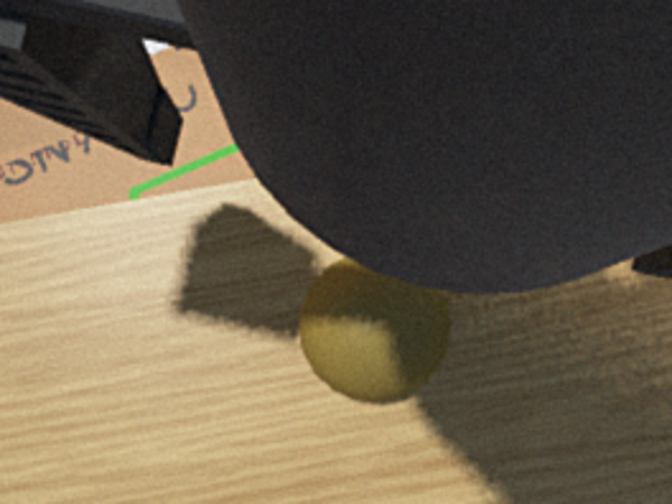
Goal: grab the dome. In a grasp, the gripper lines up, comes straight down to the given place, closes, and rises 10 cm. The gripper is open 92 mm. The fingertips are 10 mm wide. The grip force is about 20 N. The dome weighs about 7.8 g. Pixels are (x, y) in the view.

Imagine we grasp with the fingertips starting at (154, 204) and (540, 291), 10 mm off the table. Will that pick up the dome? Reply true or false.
false
